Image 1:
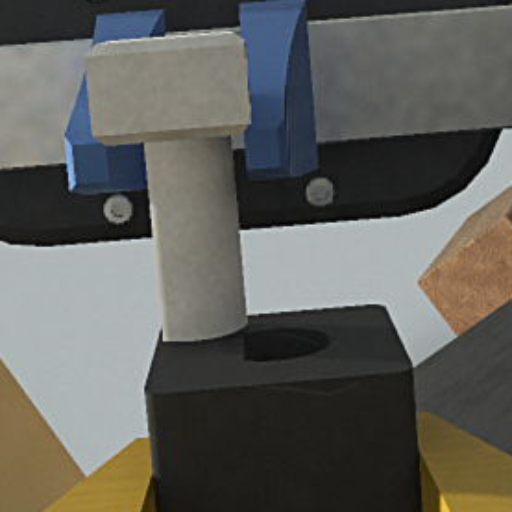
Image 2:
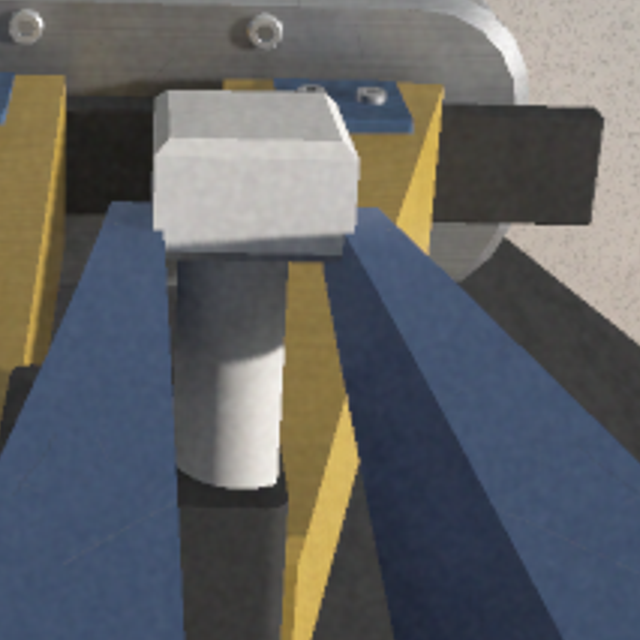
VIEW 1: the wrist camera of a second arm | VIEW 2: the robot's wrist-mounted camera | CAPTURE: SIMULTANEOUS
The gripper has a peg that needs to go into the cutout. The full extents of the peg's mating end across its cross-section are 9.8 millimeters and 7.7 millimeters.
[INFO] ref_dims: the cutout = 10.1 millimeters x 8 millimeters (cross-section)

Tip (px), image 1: x=195, y=326
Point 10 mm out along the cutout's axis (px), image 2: x=141, y=314
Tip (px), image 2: x=235, y=454
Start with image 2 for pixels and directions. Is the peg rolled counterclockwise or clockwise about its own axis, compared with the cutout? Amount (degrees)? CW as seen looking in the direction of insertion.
0.0 degrees
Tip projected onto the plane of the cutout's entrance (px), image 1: x=196, y=335
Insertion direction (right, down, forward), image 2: [-0.02, 0.96, 0.28]
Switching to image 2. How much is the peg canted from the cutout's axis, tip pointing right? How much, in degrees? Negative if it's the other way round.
-0.1
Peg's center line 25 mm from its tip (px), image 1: x=170, y=59
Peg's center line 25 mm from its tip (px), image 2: x=250, y=141
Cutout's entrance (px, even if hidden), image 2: x=138, y=429
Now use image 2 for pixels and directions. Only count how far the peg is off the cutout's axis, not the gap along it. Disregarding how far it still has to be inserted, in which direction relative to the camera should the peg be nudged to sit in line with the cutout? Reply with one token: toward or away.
away
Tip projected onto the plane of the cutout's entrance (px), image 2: x=235, y=465
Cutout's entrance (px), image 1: x=276, y=344
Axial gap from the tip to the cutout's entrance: 0.9 mm
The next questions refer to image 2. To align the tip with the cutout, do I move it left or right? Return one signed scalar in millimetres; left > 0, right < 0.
+7.6
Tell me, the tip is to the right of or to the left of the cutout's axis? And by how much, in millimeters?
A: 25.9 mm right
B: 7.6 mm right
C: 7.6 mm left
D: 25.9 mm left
B
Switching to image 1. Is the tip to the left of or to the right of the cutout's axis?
Left
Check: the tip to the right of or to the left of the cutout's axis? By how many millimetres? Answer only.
Left, 7.2 mm
